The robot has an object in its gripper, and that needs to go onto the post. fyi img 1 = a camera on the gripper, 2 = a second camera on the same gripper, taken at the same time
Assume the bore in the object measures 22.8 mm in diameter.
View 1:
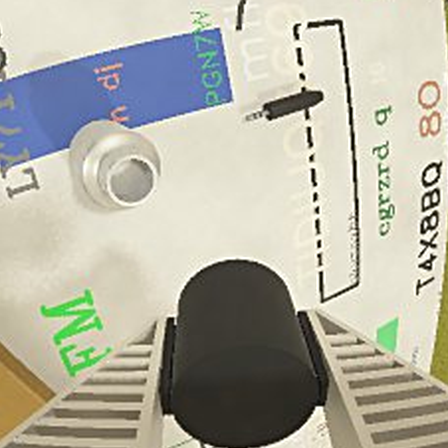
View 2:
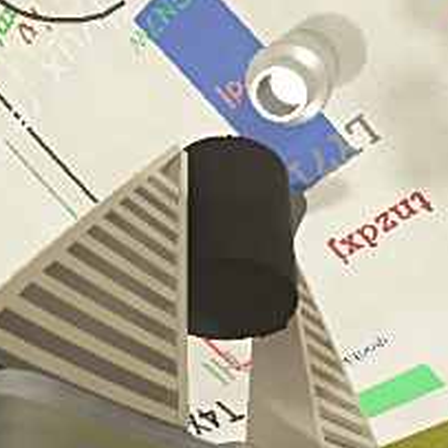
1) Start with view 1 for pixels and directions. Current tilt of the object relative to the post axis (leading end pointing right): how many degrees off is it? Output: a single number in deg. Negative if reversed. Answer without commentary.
23
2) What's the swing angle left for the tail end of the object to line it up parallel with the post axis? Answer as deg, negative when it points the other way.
-23
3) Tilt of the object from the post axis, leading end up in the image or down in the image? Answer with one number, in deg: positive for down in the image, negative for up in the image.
-2
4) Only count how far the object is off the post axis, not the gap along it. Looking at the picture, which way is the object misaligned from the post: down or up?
Down
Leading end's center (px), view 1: (234, 309)
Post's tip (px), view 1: (132, 181)
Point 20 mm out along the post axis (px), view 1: (147, 194)
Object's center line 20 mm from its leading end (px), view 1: (241, 366)
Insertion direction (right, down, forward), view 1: [-0.38, -0.35, 0.86]
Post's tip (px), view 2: (278, 94)
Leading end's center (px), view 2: (227, 183)
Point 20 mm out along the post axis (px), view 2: (266, 109)
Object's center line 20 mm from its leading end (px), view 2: (224, 257)
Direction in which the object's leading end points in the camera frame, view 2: [-0.06, -0.76, 0.65]
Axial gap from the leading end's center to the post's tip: 88.0 mm
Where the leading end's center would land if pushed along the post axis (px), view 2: (298, 85)
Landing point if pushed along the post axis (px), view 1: (132, 201)
